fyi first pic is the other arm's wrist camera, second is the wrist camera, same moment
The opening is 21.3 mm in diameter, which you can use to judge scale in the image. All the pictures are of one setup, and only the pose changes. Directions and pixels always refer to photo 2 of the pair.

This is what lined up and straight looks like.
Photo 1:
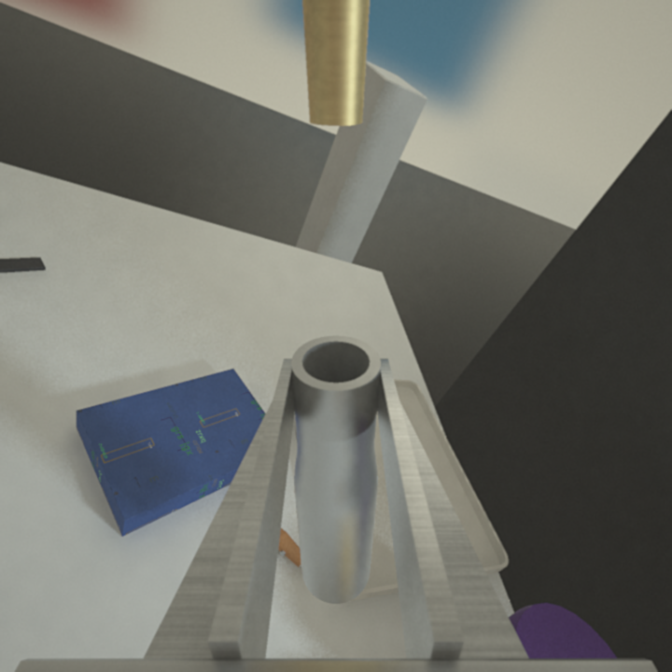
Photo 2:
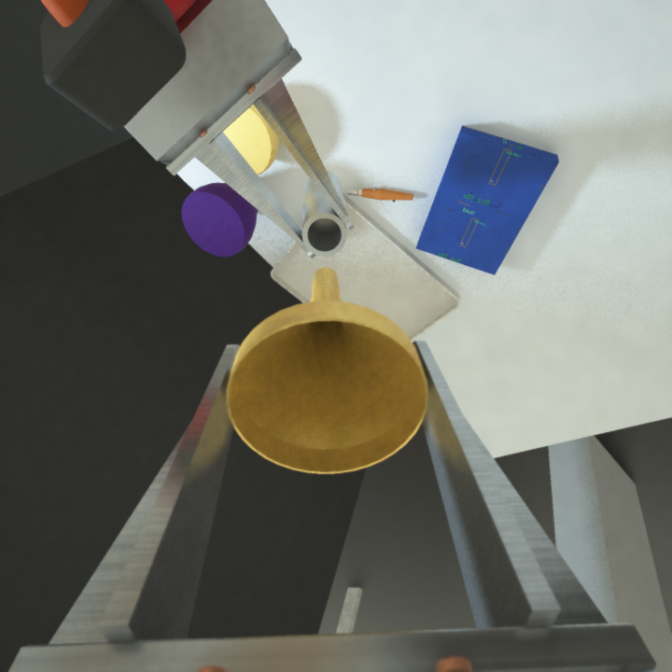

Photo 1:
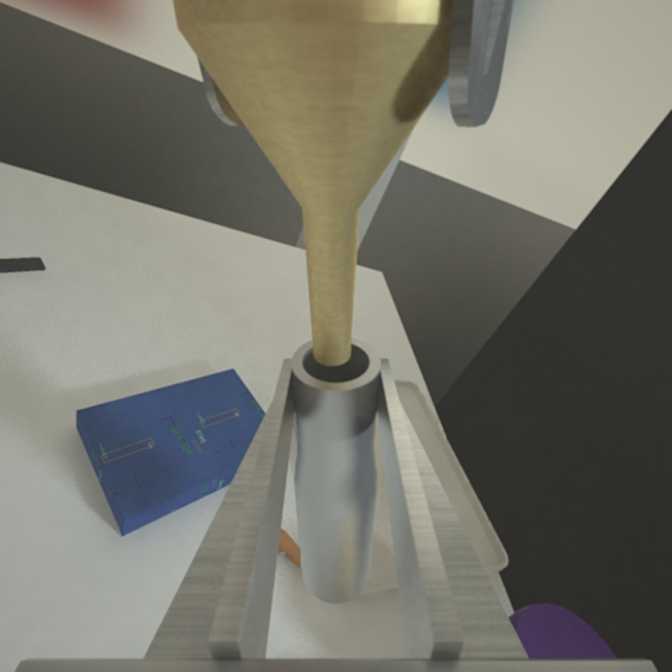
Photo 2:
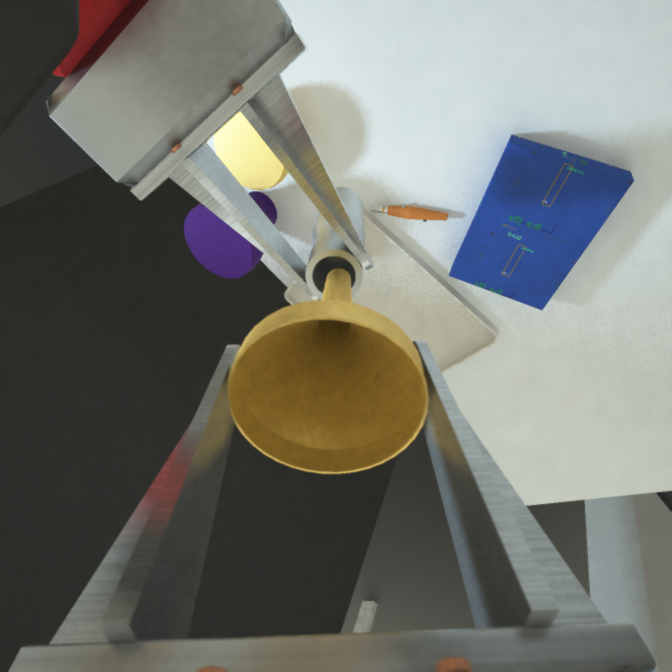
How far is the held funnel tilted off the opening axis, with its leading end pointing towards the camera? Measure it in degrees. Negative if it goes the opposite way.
0
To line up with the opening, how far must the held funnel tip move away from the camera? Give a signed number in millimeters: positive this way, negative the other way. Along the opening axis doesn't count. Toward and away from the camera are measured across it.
-1
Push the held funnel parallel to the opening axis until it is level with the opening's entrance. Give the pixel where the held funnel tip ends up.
(338, 278)

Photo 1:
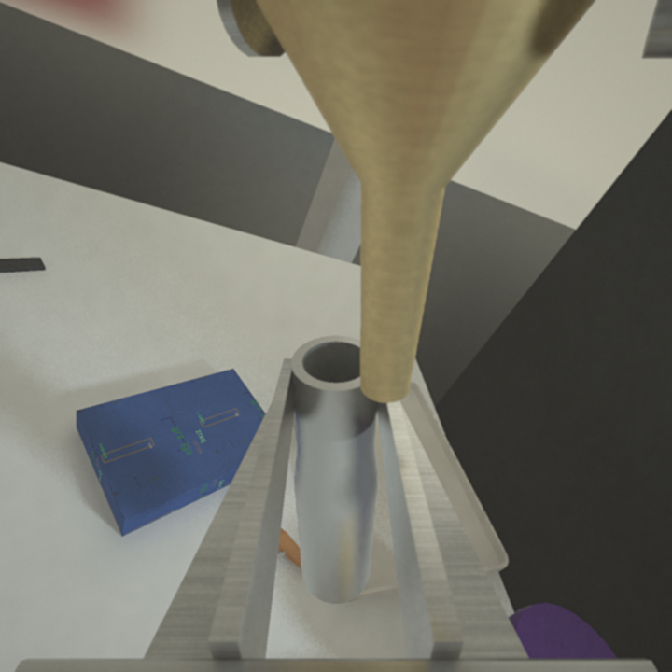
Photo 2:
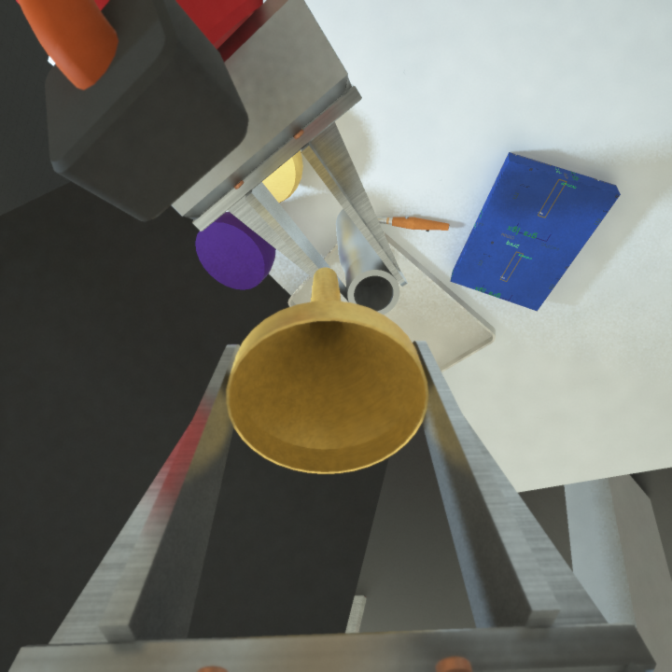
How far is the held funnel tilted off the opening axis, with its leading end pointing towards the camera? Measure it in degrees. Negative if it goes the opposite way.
0
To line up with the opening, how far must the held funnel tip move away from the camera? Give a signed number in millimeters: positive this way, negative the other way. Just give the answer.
19
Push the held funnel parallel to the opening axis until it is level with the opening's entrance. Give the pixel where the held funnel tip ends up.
(325, 267)

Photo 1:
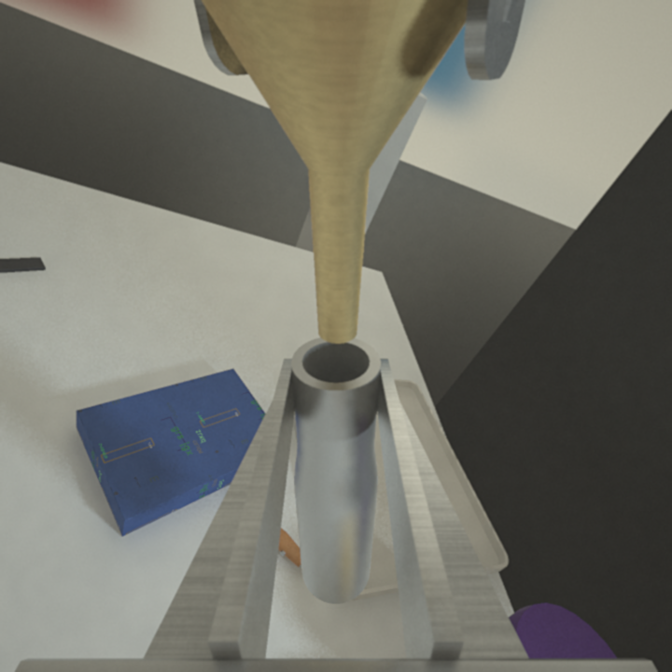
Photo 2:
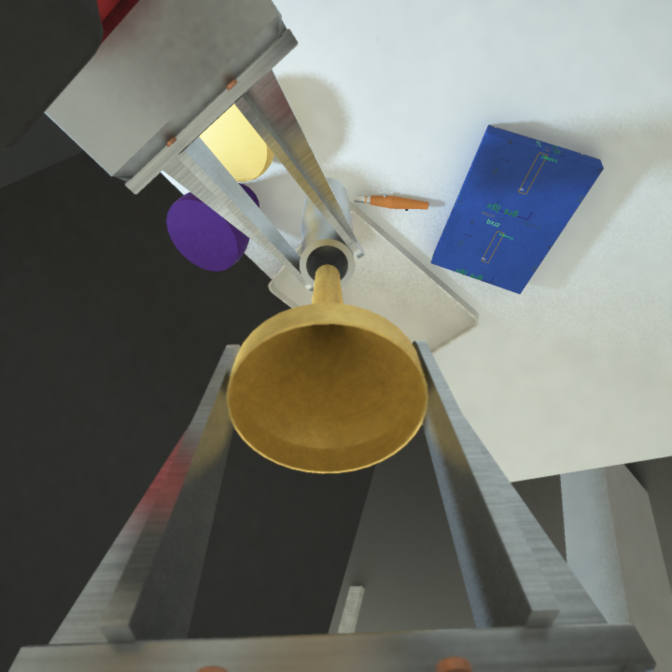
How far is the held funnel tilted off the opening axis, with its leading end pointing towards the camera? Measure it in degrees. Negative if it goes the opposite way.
0
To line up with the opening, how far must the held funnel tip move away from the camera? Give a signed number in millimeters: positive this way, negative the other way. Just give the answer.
-1
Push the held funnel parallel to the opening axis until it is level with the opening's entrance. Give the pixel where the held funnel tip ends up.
(327, 267)

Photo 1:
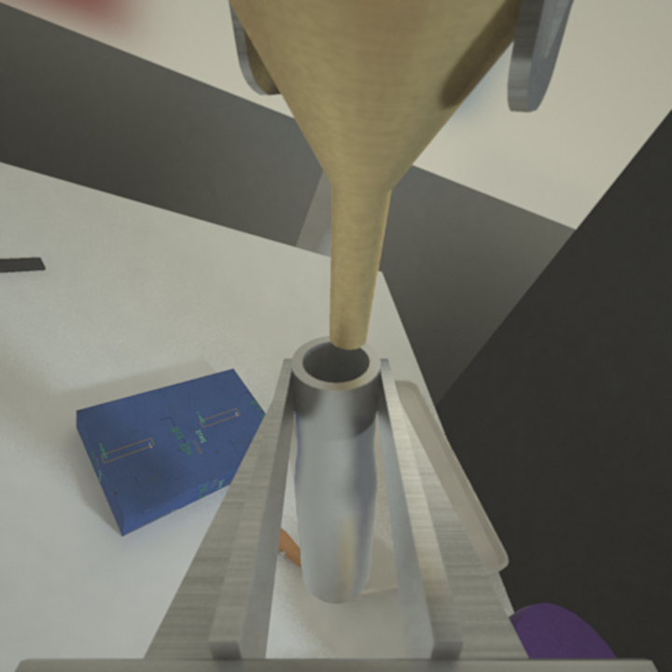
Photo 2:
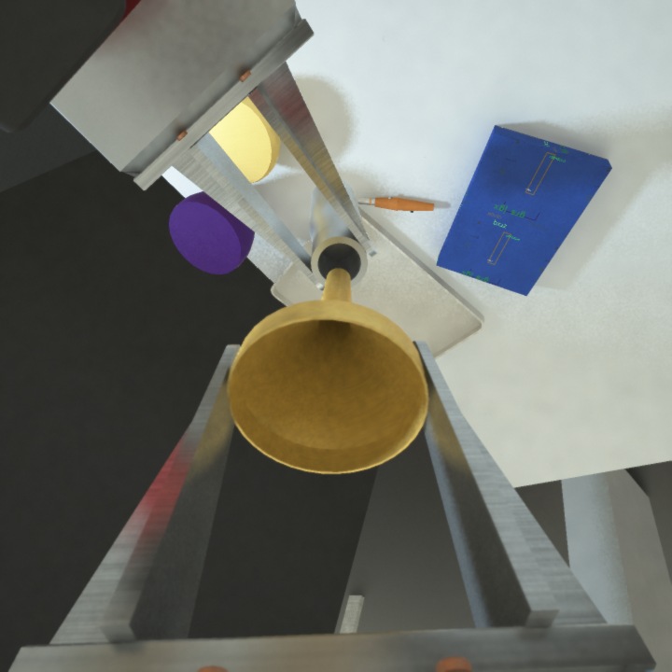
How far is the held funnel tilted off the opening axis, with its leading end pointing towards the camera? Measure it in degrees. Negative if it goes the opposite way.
-1
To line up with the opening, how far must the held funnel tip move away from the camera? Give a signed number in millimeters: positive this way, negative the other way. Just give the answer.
-5
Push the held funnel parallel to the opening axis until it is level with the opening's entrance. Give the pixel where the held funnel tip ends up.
(338, 274)
